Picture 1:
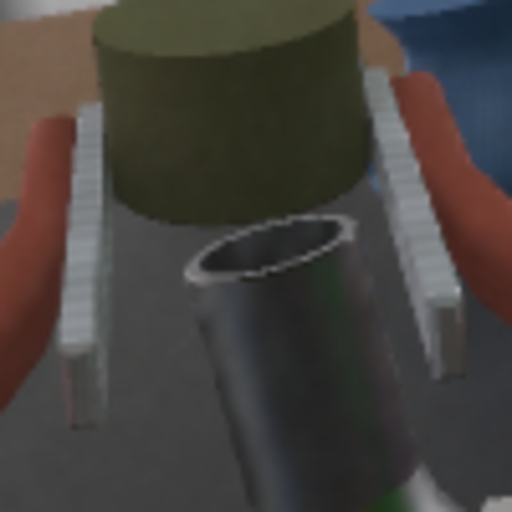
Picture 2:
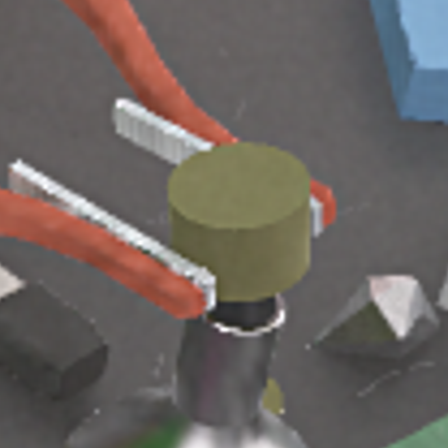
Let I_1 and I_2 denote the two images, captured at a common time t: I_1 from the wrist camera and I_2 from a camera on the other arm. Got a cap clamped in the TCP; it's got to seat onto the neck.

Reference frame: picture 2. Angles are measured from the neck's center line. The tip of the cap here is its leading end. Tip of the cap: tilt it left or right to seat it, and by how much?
Left by 11°
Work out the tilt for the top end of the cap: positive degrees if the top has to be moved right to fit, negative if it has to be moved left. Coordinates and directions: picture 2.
+11°
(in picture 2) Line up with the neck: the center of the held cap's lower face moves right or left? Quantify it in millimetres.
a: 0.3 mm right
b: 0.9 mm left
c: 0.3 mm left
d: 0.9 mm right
d
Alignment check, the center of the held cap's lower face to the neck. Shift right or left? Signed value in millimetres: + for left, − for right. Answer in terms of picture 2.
-0.9
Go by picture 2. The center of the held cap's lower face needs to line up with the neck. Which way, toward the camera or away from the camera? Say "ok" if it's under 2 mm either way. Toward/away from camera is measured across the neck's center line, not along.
ok
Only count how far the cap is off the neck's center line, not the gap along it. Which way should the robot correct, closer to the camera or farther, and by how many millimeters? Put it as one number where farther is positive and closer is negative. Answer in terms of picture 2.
-1.3 mm
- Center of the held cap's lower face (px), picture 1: (242, 174)
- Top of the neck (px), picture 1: (270, 245)
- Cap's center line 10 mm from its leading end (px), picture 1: (226, 39)
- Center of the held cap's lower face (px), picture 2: (240, 258)
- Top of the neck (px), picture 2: (238, 300)
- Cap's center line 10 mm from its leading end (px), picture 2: (238, 197)
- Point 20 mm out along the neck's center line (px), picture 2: (266, 179)
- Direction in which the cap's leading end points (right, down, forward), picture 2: [0.12, 0.72, 0.68]
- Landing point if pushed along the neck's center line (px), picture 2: (233, 292)
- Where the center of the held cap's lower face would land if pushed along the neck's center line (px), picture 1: (264, 253)
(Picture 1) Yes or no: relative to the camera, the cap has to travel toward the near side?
No
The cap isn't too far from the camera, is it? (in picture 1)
No, it isn't.
